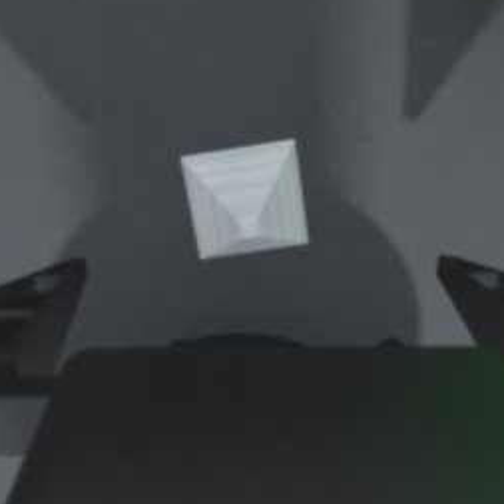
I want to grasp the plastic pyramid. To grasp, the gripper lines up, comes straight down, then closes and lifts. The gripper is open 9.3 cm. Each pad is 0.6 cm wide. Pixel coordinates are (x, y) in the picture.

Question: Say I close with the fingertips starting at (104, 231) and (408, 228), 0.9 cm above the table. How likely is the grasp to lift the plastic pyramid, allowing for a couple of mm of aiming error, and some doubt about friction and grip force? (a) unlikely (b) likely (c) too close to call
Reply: a
